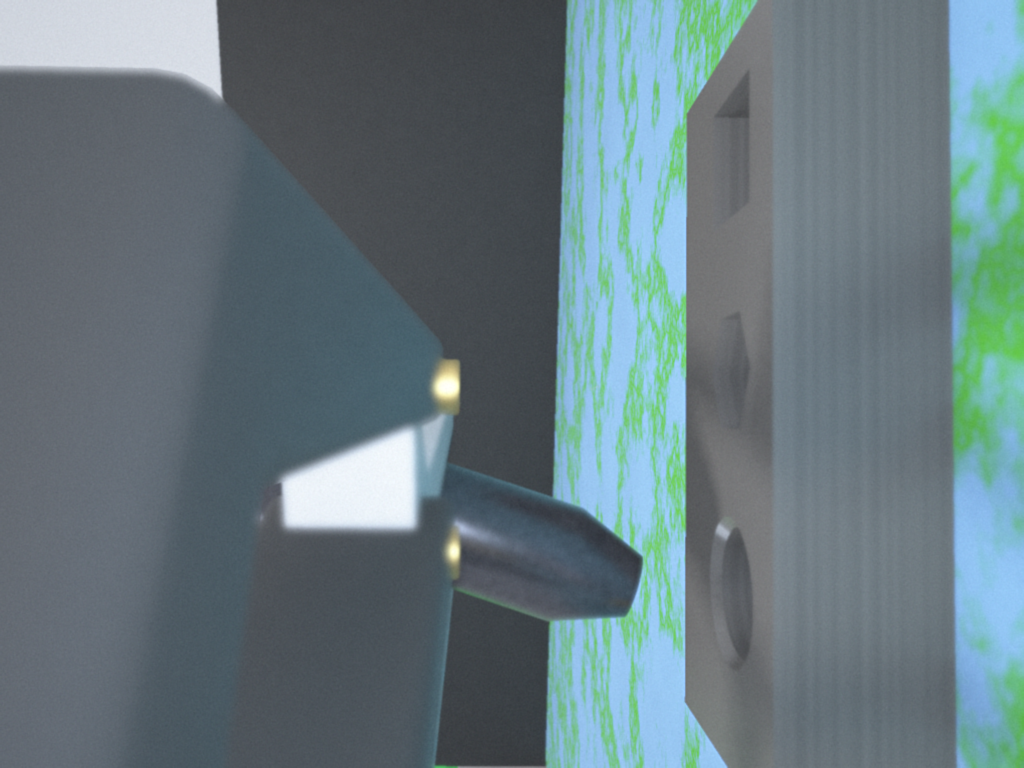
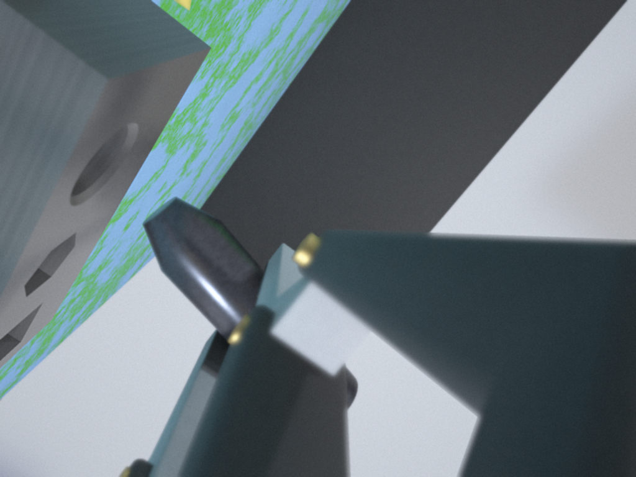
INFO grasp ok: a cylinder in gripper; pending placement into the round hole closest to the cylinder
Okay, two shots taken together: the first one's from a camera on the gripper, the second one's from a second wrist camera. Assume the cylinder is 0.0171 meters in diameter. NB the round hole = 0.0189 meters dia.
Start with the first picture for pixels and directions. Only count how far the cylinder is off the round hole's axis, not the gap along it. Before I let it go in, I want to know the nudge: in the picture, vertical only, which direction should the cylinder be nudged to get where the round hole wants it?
Down

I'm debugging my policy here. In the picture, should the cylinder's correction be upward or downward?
Downward

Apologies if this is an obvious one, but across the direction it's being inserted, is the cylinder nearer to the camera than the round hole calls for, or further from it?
nearer

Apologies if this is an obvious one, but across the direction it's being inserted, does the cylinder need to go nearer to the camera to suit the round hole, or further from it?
further

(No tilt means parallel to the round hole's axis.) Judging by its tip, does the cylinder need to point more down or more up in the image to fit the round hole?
up

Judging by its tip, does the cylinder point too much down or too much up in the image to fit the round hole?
down

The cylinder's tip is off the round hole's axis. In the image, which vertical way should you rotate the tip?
Up
